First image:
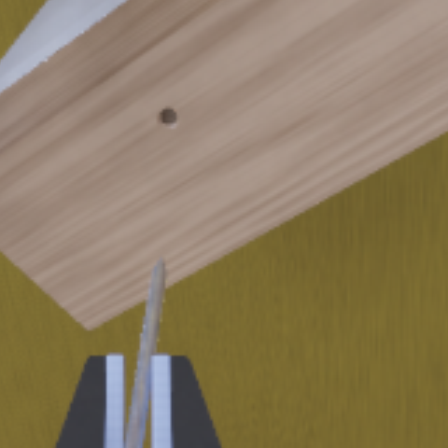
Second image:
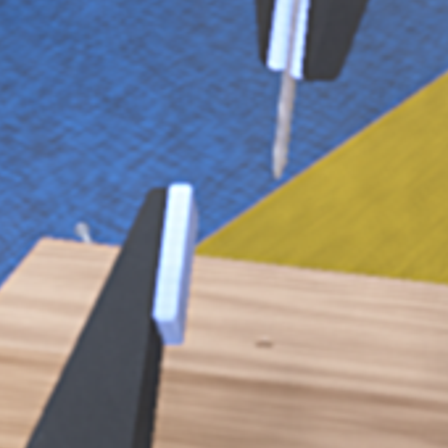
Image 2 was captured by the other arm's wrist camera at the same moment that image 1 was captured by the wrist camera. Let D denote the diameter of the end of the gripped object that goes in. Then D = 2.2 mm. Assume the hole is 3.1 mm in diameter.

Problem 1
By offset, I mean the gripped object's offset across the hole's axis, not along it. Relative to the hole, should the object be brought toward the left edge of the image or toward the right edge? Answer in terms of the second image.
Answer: It should be brought toward the left edge.
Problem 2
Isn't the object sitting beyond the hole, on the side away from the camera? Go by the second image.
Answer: Yes
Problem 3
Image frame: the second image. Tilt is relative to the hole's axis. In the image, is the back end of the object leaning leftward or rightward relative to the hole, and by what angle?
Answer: Rightward, 4°
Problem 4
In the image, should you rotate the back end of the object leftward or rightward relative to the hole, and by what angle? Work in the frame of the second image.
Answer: Leftward, 4°
